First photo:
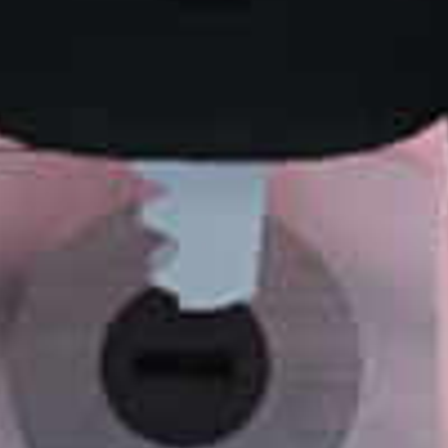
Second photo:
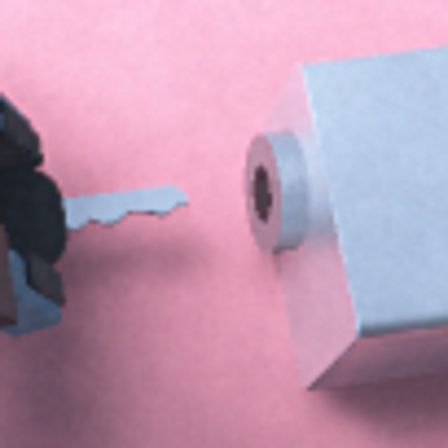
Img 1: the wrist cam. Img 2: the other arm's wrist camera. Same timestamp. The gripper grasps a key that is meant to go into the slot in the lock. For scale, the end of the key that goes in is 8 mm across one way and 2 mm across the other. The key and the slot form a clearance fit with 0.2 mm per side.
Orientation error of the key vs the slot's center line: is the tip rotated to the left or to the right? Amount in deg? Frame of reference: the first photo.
1.2 degrees left
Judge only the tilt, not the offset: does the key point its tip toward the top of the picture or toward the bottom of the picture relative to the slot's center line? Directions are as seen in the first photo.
Down
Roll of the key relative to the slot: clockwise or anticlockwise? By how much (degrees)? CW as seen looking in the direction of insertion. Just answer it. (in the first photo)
0.0 degrees
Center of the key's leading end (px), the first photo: [197, 295]
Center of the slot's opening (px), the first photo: [184, 363]
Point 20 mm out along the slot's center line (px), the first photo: [178, 295]
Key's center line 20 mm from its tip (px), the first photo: [199, 199]
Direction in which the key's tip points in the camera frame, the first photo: [0.00, 0.44, 0.90]
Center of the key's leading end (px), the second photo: [186, 199]
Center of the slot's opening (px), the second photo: [262, 194]
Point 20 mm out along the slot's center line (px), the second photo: [182, 204]
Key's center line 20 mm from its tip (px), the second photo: [106, 210]
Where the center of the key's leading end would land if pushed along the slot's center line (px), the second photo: [260, 189]
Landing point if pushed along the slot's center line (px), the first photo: [201, 358]
